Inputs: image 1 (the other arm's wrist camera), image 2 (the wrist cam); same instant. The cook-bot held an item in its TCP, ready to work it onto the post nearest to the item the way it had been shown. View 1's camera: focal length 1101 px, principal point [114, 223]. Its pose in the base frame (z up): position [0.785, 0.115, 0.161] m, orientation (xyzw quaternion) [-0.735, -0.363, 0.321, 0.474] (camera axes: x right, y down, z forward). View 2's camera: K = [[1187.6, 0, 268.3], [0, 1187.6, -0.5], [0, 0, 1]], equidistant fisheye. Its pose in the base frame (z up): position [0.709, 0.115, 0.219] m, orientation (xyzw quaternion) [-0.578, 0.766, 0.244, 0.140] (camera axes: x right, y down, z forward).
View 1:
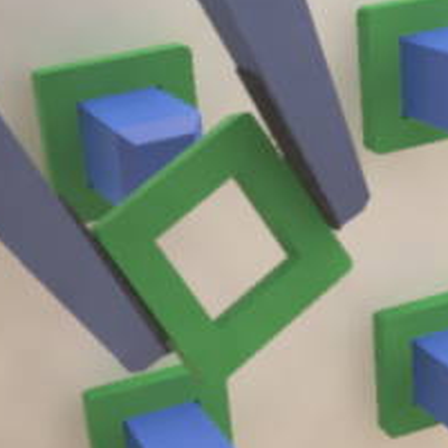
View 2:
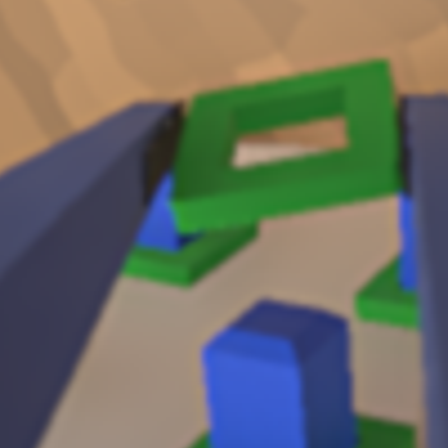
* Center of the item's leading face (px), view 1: [216, 247]
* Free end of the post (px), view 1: [168, 168]
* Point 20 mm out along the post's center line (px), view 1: [226, 210]
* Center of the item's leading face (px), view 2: [293, 157]
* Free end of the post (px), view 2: [275, 318]
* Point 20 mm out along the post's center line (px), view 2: [261, 151]
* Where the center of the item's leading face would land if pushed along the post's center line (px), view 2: [304, 299]
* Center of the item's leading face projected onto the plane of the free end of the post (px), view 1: [167, 207]
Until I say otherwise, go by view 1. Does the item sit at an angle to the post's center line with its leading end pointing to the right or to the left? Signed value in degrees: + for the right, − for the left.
-1
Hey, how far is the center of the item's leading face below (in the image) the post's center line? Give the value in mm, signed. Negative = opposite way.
5
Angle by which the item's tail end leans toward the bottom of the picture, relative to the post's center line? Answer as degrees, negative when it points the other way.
-15
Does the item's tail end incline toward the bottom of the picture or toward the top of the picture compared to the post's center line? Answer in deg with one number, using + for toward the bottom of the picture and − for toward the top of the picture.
-15
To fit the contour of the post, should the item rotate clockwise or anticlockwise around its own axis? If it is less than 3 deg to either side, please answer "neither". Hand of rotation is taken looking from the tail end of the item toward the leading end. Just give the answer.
Clockwise
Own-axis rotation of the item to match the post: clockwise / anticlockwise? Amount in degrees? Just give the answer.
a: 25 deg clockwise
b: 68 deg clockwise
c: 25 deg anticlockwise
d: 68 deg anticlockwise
a
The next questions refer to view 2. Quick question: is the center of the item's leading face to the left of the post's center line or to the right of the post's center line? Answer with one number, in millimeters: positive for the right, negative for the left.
4
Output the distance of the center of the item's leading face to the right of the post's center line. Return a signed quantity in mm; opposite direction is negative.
4
